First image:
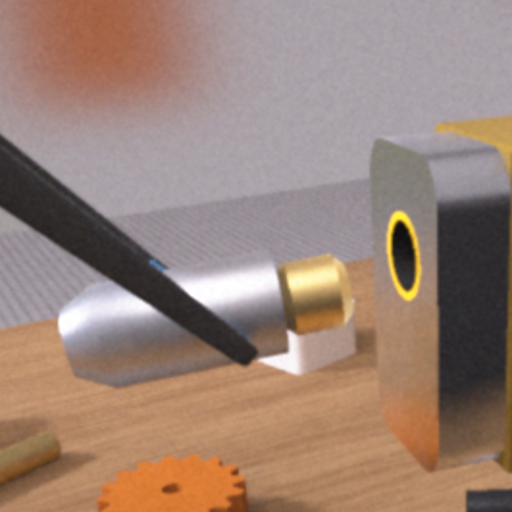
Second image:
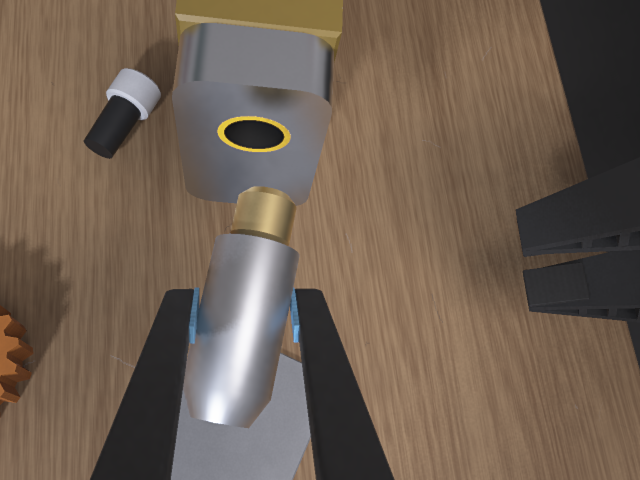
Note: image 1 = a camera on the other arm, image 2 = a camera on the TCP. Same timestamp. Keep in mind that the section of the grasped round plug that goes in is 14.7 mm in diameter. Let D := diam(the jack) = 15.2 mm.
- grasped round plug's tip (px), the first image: [347, 288]
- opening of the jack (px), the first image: [403, 256]
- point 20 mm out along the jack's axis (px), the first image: [311, 269]
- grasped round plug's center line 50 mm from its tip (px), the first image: [98, 337]
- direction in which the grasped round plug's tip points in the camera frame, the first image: [0.97, -0.21, 0.11]
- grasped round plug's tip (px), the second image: [269, 194]
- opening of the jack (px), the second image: [254, 135]
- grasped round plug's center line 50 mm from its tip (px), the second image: [225, 396]
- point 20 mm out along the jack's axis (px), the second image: [248, 208]
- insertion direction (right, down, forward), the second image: [0.04, -0.94, 0.35]
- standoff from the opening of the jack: 14.2 mm
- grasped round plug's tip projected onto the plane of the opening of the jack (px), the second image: [273, 143]
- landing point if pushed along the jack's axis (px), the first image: [412, 278]

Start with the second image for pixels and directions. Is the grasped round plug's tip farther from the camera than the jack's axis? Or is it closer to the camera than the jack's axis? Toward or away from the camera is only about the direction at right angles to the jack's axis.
farther

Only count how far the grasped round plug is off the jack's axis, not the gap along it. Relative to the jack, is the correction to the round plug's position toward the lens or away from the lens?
Toward the lens

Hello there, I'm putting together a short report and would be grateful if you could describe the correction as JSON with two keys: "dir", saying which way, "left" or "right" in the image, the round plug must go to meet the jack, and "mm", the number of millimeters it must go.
{"dir": "left", "mm": 4.9}

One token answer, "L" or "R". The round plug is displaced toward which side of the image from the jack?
R

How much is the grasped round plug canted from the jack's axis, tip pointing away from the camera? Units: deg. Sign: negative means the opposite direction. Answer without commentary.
-5

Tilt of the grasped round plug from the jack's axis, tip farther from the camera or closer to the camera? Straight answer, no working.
closer

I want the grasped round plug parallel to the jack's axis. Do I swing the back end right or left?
right

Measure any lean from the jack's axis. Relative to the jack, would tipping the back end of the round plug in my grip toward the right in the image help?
Yes

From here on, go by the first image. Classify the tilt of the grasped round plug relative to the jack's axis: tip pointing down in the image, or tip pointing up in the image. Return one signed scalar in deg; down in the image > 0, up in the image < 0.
-3

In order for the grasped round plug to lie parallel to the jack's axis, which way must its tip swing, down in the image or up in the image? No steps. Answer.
down
